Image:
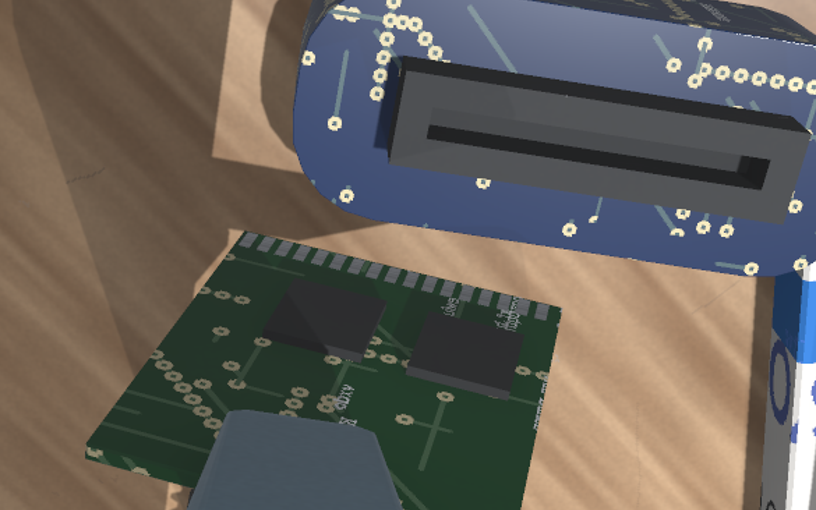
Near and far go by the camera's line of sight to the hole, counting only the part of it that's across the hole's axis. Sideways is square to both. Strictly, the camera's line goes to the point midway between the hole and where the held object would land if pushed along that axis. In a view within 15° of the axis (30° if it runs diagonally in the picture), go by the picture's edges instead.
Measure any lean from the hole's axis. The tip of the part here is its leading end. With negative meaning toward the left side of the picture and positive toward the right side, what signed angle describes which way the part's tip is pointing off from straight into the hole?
+14°

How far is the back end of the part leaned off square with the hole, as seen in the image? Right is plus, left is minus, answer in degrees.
-14°

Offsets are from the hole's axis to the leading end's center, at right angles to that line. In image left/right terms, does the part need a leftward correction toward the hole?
No

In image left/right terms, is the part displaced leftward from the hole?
Yes

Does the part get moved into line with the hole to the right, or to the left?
right

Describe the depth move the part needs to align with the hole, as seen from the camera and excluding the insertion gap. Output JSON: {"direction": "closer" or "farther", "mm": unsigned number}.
{"direction": "closer", "mm": 4}

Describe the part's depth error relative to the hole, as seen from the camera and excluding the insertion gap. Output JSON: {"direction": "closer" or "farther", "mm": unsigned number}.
{"direction": "farther", "mm": 4}

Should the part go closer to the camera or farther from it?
Closer
